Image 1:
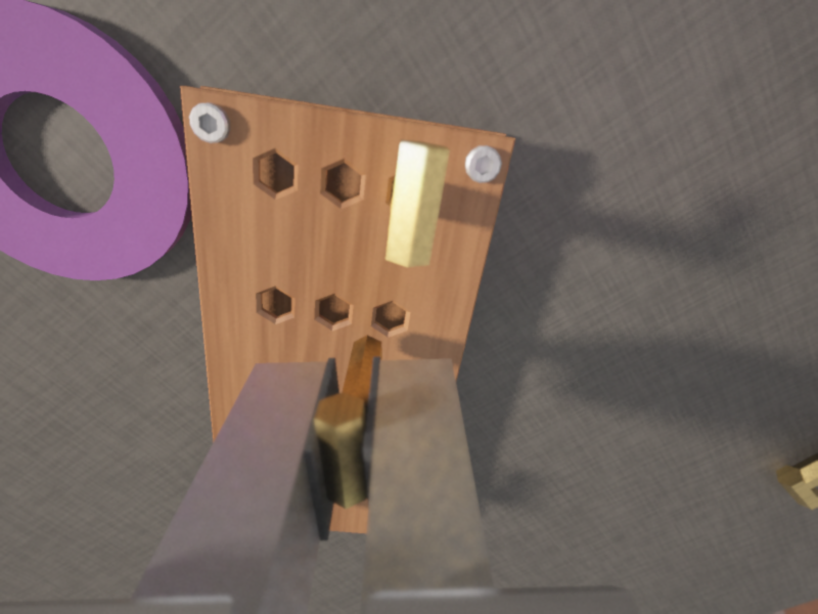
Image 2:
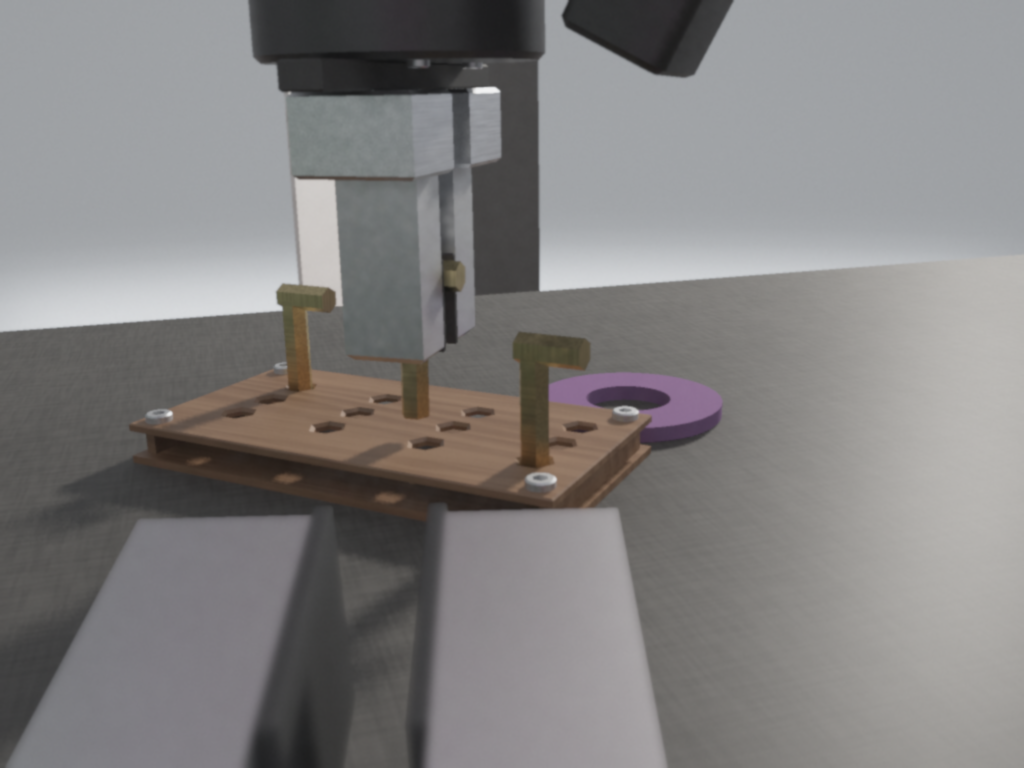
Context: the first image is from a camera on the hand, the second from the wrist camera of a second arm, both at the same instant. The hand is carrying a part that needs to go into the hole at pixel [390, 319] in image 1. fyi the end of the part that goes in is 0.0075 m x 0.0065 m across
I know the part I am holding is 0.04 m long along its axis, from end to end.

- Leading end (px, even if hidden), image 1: [368, 347]
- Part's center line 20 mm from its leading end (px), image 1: [358, 404]
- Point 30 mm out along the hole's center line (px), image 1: [386, 402]
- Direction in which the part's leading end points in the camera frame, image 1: [0.01, -0.45, 0.89]
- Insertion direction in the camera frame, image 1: [-0.02, -0.46, 0.89]
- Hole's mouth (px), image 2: [425, 443]
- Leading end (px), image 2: [415, 416]
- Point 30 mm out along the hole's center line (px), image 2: [420, 324]
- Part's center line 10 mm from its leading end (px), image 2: [414, 377]
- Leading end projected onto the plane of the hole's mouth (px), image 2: [416, 434]
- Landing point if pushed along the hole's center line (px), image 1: [369, 336]
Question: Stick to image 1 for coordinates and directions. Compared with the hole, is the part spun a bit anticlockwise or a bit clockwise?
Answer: anticlockwise
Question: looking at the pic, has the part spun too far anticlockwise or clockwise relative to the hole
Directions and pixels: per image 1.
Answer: anticlockwise
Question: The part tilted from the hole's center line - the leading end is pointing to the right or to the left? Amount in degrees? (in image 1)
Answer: 1° right
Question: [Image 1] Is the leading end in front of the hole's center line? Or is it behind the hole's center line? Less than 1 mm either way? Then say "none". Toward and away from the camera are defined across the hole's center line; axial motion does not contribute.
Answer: Behind
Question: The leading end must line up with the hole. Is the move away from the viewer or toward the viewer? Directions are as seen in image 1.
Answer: Toward
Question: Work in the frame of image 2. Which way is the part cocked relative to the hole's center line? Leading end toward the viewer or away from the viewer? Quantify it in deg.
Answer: 1° toward
